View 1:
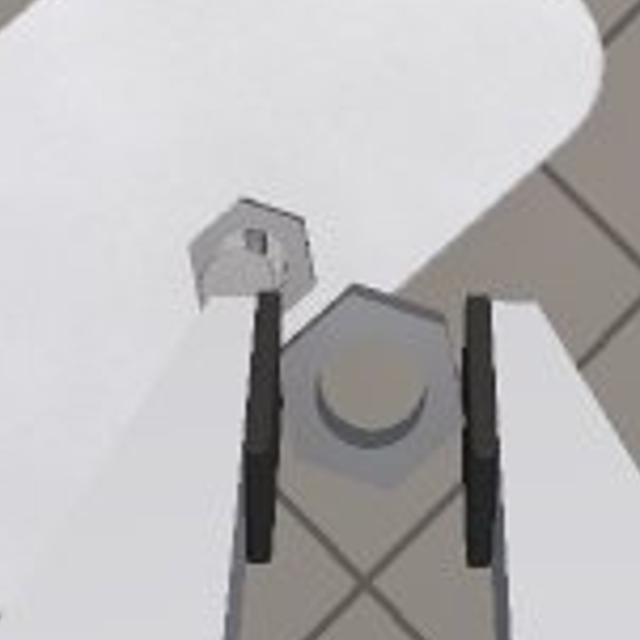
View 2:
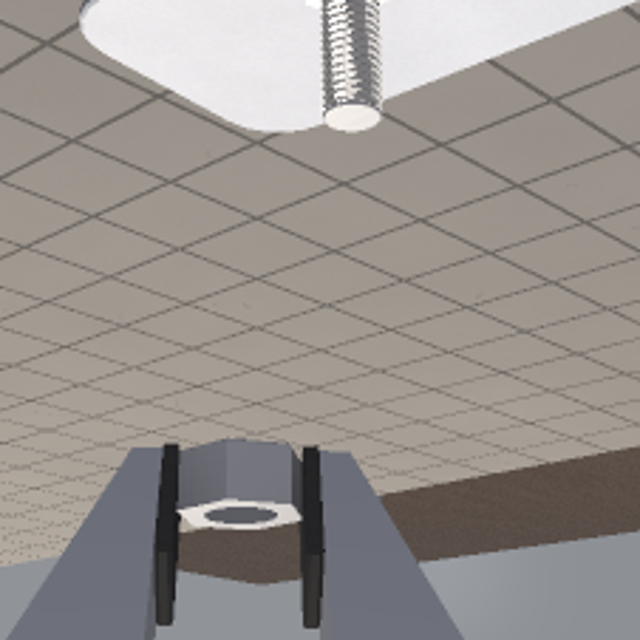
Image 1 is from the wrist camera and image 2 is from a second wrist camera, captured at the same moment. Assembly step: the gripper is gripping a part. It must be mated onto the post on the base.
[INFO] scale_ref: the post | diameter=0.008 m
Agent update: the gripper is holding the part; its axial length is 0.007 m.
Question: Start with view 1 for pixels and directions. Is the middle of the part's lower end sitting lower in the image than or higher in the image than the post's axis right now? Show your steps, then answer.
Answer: Leading end at (372,376), post at (237,286)
Gap along the axis ≈ 44.7 mm
Pushed straight on, it lands at (373,307)
Its miss has a component of 20.8 px toward the bottom of the picture
Scale that way ≈ 10.13 px/mm
Offset = 20.8 / 10.13 = 2.1 mm
Answer: lower
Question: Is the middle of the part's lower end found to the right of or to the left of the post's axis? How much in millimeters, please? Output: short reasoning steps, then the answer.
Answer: Leading end at (372,376), post at (237,286)
Gap along the axis ≈ 44.7 mm
Pushed straight on, it lands at (373,307)
Its miss has a component of 136.1 px to the right
Scale that way ≈ 10.0 px/mm
Offset = 136.1 / 10.0 = 13.6 mm
Answer: 13.6 mm right
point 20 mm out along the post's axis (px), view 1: (222,310)
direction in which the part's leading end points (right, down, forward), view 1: [0.02, 0.06, 1.00]
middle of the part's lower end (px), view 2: (240,455)
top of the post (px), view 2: (352,118)
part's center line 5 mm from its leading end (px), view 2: (240,499)
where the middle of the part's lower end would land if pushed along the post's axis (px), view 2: (246,109)
